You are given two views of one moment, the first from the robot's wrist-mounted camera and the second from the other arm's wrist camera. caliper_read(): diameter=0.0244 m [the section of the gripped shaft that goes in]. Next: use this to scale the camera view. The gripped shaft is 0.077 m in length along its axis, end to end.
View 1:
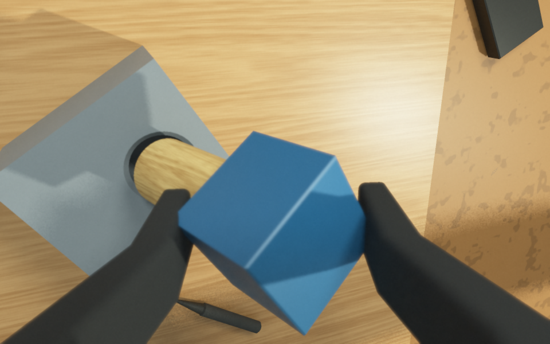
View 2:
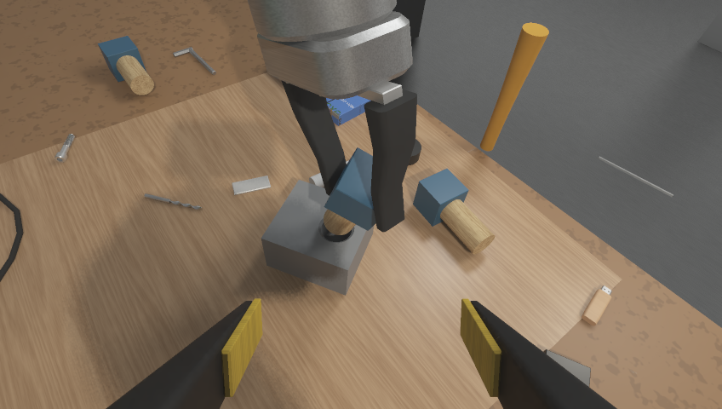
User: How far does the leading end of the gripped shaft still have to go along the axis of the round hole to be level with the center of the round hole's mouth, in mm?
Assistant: 8.7 mm

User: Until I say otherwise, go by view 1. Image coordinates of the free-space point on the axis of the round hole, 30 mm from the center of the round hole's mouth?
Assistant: (175, 199)

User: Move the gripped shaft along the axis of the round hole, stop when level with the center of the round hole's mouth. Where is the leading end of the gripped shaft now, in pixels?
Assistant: (162, 163)

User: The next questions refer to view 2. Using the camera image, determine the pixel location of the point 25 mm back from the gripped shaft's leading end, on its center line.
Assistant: (347, 209)

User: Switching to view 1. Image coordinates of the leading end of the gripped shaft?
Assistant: (165, 171)

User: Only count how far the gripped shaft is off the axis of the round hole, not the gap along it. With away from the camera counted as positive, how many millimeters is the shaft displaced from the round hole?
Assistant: -1.7 mm

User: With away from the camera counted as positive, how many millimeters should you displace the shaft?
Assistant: 1.7 mm

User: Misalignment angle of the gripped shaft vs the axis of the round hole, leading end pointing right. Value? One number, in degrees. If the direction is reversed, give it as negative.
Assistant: -21

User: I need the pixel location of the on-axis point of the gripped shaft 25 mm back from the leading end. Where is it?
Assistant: (203, 190)

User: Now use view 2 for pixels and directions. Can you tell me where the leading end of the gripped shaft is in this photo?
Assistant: (338, 220)

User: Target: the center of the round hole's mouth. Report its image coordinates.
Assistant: (336, 227)

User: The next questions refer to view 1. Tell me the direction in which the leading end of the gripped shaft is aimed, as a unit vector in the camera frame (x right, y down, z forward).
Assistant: [-0.67, -0.25, 0.70]

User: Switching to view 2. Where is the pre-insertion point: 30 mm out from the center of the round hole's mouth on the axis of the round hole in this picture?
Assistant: (337, 204)

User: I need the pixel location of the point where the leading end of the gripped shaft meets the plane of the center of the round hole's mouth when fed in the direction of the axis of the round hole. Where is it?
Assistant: (338, 226)

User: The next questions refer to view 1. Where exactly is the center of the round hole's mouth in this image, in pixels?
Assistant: (162, 167)

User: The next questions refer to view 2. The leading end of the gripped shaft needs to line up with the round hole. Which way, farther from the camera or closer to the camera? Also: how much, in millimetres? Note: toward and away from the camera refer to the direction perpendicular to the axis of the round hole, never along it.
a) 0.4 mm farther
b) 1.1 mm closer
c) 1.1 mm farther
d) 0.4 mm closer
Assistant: b

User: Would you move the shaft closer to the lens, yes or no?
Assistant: Yes
